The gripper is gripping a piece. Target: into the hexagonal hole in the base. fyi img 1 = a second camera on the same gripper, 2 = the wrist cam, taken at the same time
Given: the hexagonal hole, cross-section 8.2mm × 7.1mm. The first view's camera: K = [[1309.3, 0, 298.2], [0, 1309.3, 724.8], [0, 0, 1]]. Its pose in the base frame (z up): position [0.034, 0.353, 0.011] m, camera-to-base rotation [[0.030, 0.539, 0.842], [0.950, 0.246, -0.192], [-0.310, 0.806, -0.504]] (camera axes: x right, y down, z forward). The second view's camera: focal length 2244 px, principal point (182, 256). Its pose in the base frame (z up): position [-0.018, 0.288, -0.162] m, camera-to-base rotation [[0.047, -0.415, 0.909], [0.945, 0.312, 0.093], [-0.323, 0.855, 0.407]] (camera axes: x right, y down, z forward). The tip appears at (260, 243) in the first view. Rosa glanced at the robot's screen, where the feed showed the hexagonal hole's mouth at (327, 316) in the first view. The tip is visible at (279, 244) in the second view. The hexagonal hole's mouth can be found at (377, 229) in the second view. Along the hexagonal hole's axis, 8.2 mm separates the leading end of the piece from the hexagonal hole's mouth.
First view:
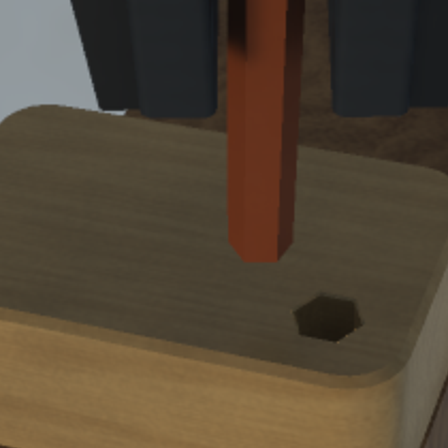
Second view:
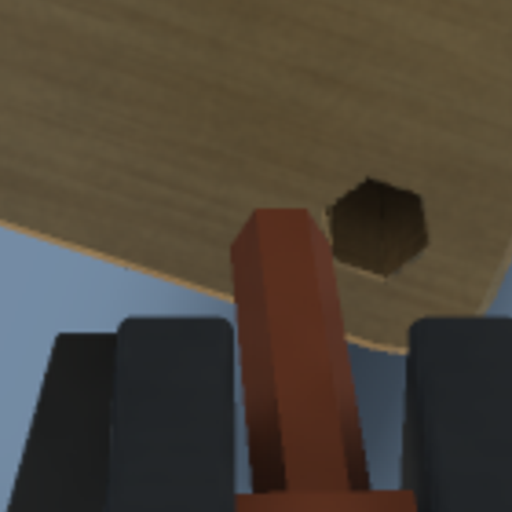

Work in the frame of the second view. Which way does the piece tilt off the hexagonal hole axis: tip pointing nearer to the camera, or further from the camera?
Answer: nearer

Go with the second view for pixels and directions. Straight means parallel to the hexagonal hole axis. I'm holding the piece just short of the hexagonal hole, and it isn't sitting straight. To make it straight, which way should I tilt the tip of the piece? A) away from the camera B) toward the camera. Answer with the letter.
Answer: A

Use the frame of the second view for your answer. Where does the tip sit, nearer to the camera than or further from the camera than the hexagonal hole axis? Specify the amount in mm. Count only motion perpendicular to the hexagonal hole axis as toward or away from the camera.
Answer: 2.7 mm nearer

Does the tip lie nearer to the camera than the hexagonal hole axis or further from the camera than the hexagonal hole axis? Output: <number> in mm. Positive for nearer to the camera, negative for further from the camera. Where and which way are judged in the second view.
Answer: +2.7

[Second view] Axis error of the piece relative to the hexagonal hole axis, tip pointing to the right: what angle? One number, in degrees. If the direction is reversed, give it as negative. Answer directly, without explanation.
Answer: -4

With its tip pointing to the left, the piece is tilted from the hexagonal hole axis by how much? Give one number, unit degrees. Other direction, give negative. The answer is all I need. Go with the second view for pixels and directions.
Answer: +4

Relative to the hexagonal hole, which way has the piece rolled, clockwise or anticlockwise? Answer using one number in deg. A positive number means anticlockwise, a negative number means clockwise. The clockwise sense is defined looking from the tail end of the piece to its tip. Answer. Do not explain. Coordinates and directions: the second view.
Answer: +19

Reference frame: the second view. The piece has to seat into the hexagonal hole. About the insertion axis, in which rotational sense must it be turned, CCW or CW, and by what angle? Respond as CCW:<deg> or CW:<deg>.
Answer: CW:19

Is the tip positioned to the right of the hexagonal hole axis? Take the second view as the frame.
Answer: no
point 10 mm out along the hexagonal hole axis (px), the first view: (326, 241)
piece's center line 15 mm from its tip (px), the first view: (263, 123)
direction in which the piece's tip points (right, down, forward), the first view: [-0.04, 0.46, 0.89]
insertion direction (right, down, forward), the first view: [0.03, 0.54, 0.84]
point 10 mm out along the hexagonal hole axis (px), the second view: (382, 287)
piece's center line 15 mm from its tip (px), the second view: (294, 359)
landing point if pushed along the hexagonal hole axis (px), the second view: (280, 198)
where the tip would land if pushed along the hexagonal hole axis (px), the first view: (264, 304)

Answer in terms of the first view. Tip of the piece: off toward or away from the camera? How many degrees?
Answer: Away, 5°

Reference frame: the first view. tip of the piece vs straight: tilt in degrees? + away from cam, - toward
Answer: +5°

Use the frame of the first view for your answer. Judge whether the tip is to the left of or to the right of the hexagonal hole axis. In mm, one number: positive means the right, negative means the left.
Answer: -7.1

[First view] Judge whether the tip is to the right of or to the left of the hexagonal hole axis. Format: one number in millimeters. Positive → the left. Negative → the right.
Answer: +7.1

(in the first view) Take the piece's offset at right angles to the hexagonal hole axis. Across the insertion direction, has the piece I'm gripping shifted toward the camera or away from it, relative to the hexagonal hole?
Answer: It has shifted away from the camera.

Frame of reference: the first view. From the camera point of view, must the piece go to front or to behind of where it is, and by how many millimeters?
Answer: To front, 2.4 mm
